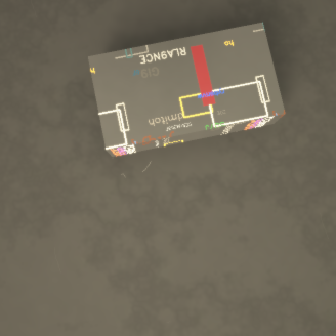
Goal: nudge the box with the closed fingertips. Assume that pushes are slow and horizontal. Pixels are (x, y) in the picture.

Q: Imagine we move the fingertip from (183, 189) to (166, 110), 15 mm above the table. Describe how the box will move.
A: It slides, and turns clockwise by about 20° (seen from above).
